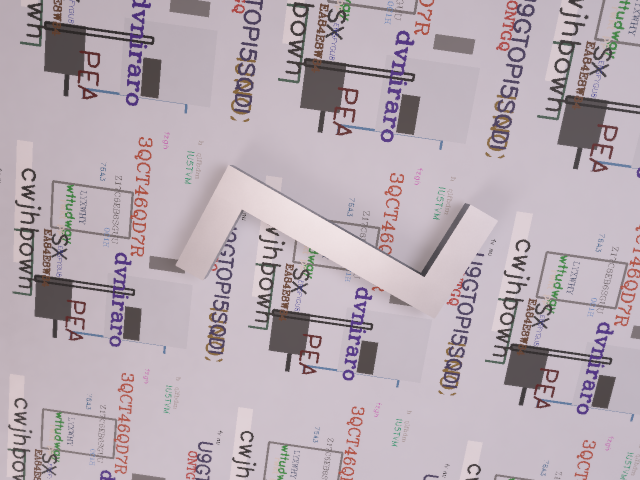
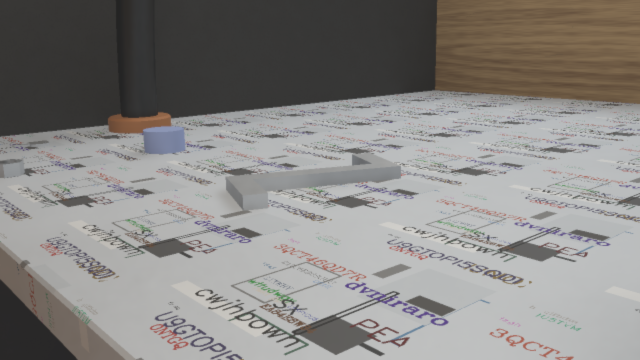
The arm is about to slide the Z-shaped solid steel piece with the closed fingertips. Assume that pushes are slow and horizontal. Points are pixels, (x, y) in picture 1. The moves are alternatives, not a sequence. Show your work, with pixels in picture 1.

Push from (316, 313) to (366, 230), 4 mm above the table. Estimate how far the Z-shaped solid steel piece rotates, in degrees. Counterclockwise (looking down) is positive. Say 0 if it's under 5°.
Center of mass: (333, 241)
Looking along the push, its line passes 14 mm right of the center of mass.
Pushing on the right turns it counterclockwise.
Answer: 20

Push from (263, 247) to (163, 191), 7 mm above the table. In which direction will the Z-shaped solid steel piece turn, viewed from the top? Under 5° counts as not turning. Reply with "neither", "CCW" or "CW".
Center of mass: (333, 241)
Looking along the push, its line passes 25 mm left of the center of mass.
Pushing on the left turns it clockwise.
Answer: CW

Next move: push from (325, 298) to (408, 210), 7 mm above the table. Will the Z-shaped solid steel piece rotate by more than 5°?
Center of mass: (333, 241)
Looking along the push, its line passes 21 mm right of the center of mass.
Pushing on the right turns it counterclockwise.
Answer: Yes

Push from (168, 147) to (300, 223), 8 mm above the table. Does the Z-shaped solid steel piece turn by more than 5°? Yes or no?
Center of mass: (333, 241)
The line of the push goes through the center of mass.
That leaves almost no lever to turn it.
Answer: No

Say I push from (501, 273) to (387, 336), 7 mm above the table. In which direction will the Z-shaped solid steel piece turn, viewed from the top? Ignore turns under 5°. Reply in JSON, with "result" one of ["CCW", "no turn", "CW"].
Center of mass: (333, 241)
Looking along the push, its line passes 71 mm left of the center of mass.
Pushing on the left turns it clockwise.
Answer: {"result": "CW"}
